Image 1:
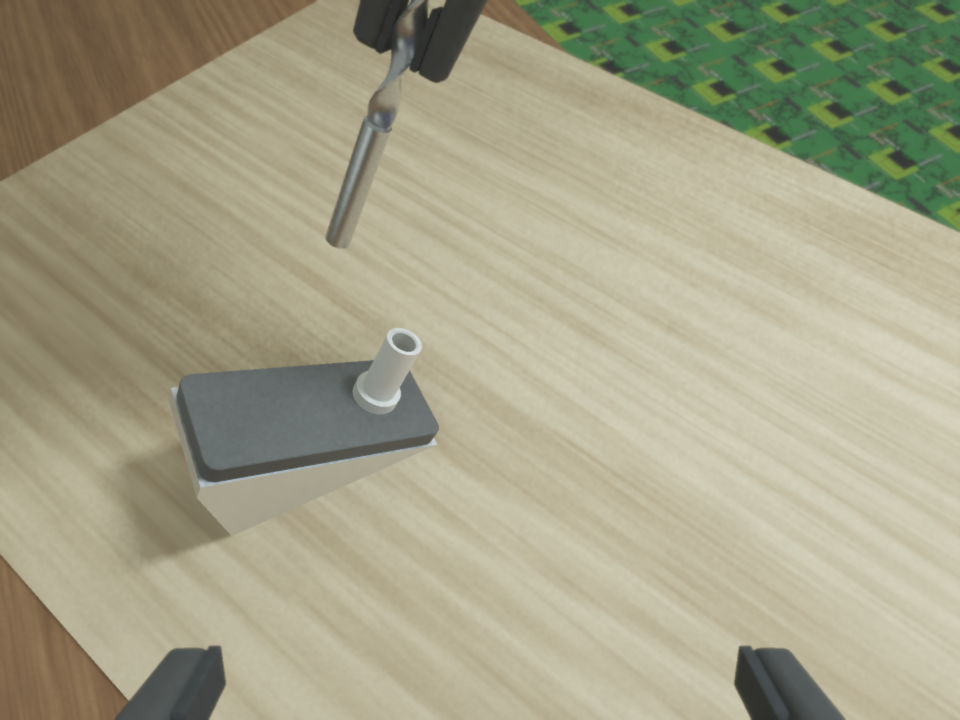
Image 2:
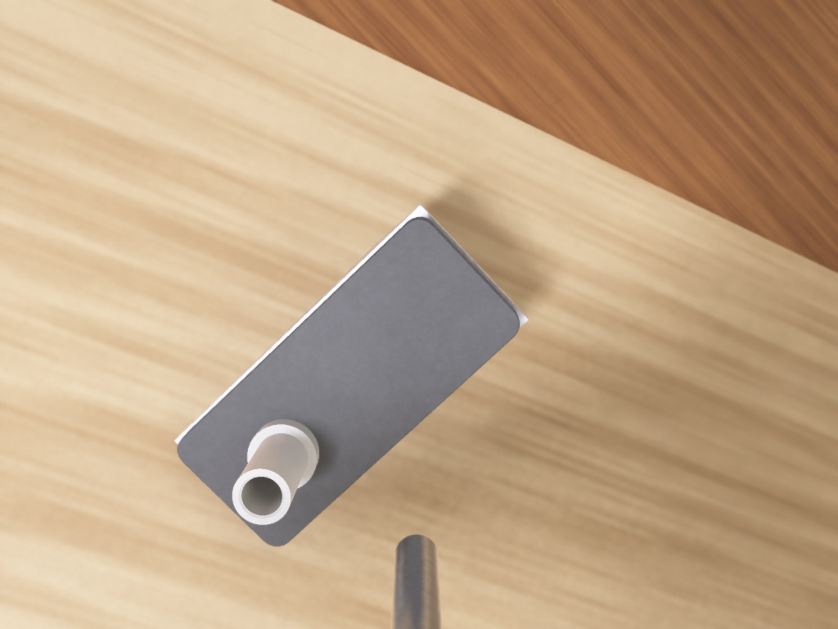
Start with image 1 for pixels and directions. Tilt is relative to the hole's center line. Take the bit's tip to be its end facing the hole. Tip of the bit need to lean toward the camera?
Yes

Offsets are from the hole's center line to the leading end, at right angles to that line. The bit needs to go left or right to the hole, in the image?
Right

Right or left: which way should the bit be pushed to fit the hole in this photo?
It should be pushed to the right.

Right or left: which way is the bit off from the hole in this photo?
It's off to the left.

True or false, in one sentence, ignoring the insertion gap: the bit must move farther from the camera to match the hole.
False, it must not move farther from the camera.

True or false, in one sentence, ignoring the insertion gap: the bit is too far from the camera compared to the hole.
True, it is too far from the camera.

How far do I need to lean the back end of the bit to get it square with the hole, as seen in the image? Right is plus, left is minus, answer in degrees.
2°

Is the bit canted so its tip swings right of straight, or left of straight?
Right
